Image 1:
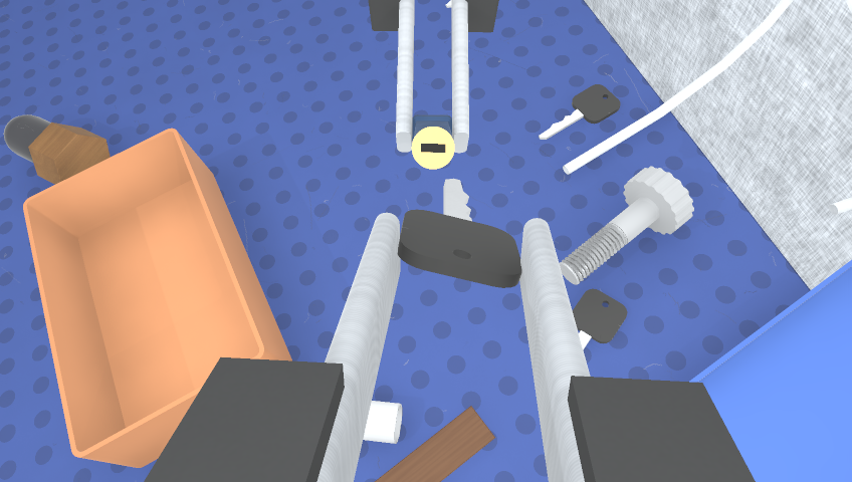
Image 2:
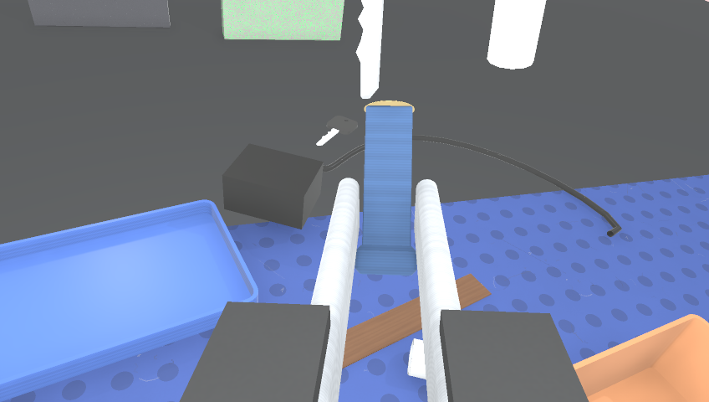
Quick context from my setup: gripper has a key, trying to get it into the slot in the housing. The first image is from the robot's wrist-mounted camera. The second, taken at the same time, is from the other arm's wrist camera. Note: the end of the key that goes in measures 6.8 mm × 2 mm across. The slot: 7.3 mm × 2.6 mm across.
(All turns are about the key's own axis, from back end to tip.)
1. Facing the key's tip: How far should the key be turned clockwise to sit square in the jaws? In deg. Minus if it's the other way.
13.1
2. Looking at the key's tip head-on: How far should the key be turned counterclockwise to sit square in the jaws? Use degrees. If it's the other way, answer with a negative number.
-13.1
